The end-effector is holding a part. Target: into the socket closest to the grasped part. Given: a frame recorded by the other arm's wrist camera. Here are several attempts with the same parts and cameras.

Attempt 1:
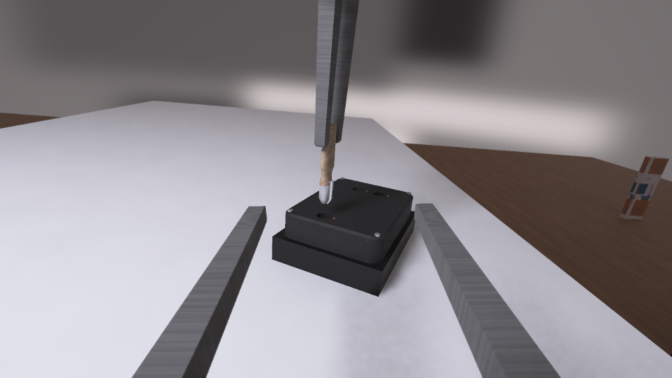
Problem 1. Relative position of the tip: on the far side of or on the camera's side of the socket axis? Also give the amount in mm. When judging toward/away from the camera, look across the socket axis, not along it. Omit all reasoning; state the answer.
0.0 mm
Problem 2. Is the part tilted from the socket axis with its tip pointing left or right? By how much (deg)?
0 degrees
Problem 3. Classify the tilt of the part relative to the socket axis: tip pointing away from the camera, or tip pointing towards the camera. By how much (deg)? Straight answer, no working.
0 degrees
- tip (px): (324, 202)

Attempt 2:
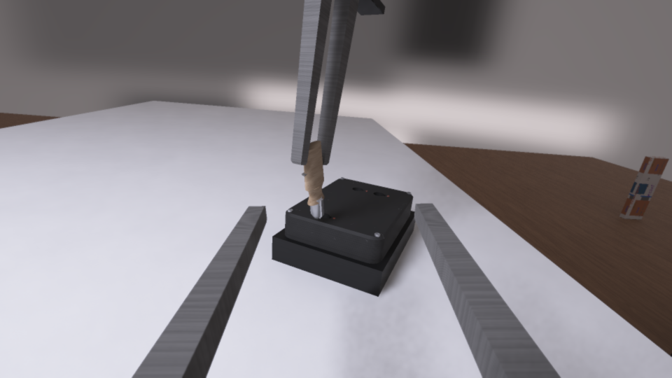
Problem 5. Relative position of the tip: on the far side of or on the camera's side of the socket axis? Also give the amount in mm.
camera's side, 13.0 mm
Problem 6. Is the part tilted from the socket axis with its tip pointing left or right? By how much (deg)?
right, 6 degrees
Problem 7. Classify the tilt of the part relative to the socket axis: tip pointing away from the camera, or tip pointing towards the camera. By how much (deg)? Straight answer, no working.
away, 18 degrees
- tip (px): (317, 216)

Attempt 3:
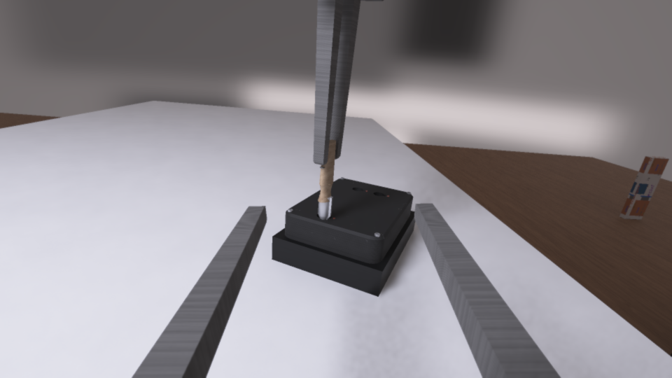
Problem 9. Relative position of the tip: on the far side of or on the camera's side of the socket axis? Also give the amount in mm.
camera's side, 5.5 mm
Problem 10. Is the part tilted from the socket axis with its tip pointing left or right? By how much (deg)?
0 degrees
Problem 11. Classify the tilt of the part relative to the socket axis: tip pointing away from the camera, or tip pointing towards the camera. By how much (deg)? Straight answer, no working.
0 degrees
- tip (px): (323, 218)

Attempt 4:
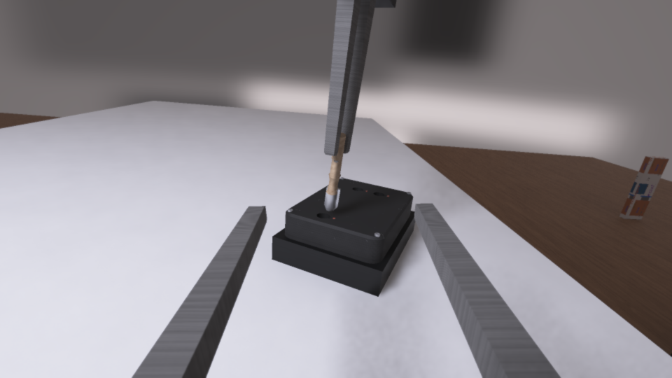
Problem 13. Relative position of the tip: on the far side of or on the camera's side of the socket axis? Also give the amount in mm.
far side, 1.2 mm
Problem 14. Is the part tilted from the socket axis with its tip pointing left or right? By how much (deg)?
left, 4 degrees
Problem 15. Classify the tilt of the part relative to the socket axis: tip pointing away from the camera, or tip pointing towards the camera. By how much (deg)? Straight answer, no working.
away, 3 degrees
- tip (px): (329, 209)

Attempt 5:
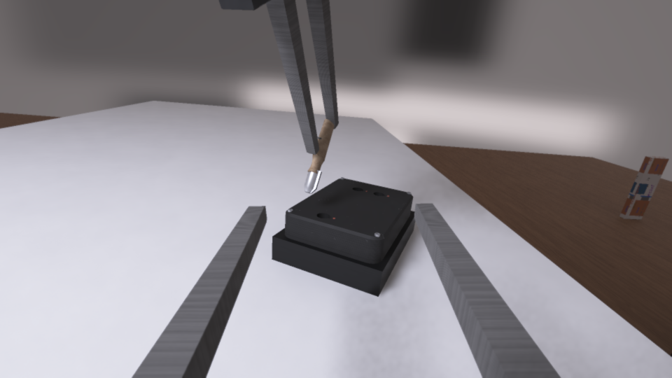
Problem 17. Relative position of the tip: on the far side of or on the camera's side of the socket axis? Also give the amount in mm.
far side, 7.7 mm
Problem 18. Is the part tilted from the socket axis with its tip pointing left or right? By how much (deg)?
left, 13 degrees
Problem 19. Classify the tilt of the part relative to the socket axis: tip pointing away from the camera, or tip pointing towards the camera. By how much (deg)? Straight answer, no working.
towards, 29 degrees
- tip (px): (307, 192)

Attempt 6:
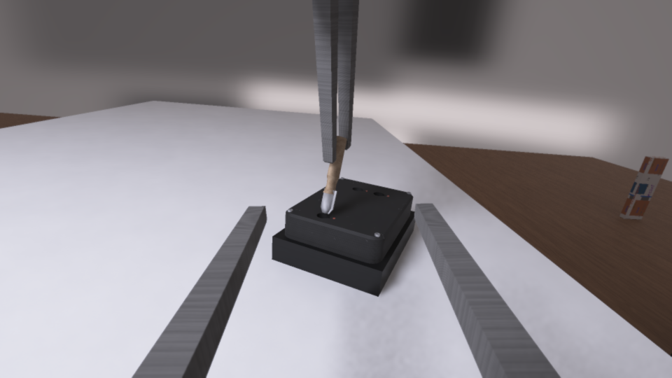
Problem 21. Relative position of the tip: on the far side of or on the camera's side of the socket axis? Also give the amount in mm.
far side, 0.6 mm
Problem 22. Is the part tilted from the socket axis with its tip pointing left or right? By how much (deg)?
left, 8 degrees
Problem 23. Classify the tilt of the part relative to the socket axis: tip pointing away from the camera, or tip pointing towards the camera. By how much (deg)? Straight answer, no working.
towards, 16 degrees
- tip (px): (325, 212)

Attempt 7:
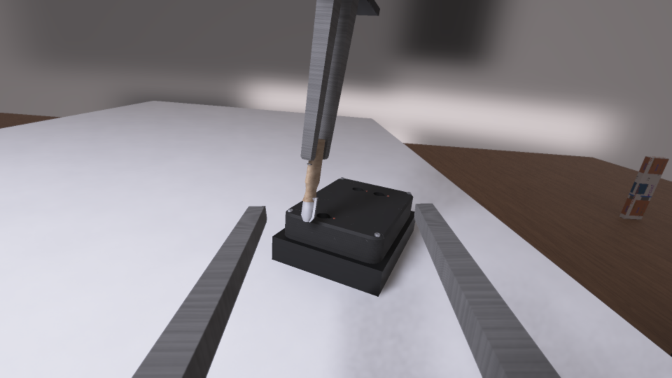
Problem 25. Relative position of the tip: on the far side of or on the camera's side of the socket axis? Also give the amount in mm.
camera's side, 17.1 mm
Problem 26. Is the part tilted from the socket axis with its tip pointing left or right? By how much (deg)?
left, 5 degrees
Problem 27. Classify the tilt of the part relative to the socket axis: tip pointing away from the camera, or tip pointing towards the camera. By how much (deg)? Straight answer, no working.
towards, 8 degrees
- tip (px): (306, 220)

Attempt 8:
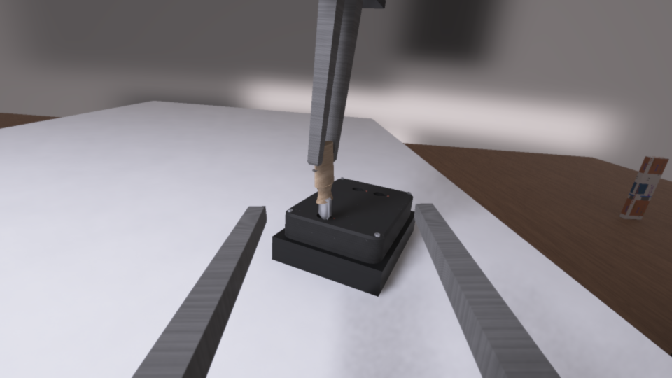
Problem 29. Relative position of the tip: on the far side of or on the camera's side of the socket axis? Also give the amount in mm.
camera's side, 6.5 mm
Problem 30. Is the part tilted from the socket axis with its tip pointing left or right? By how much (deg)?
right, 5 degrees
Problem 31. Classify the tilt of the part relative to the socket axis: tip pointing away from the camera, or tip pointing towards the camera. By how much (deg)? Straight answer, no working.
away, 9 degrees
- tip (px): (325, 217)
